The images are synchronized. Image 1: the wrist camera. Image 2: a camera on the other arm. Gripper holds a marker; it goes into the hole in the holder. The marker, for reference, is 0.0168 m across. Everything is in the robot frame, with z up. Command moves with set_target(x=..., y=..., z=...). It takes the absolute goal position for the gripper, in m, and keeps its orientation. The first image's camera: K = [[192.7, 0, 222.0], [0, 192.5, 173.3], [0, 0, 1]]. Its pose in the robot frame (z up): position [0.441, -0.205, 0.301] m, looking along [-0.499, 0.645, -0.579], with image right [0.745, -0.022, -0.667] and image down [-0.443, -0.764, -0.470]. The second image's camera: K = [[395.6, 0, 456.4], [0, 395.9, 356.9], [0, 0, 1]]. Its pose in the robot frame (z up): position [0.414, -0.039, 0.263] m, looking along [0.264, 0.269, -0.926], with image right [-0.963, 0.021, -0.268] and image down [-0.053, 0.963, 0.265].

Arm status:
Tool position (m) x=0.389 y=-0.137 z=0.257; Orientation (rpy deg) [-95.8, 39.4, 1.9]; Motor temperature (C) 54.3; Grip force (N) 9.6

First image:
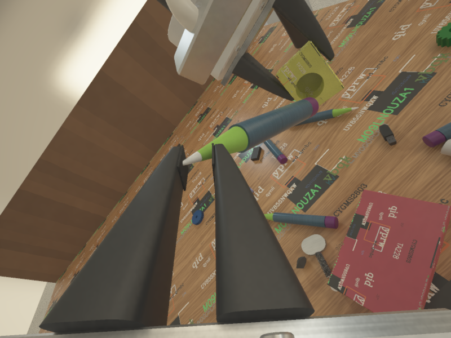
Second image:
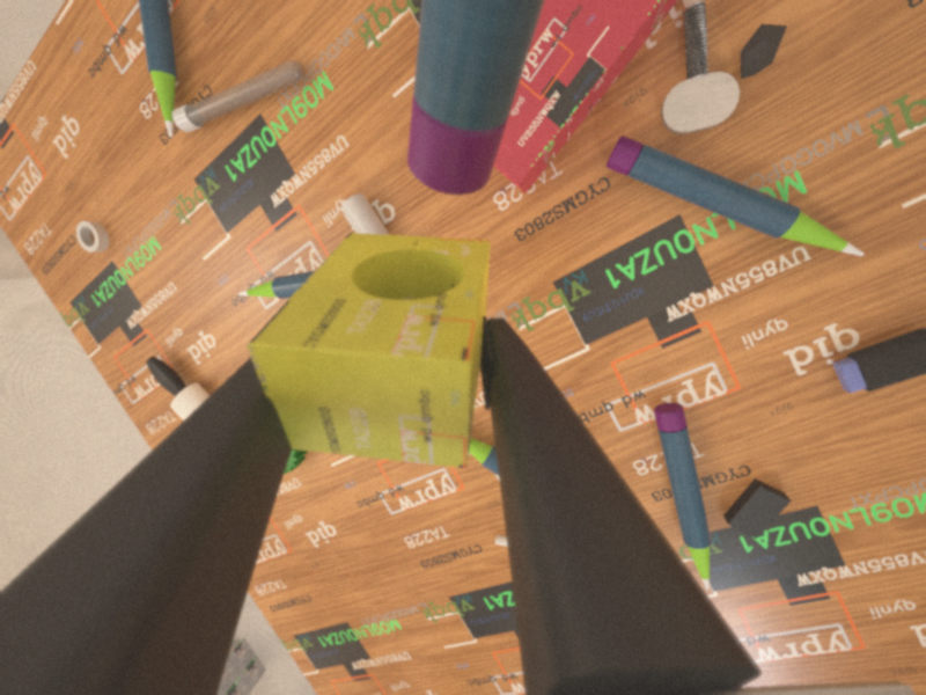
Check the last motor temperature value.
54.3 C

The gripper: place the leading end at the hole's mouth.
set_target(x=0.397, y=-0.117, z=0.261)
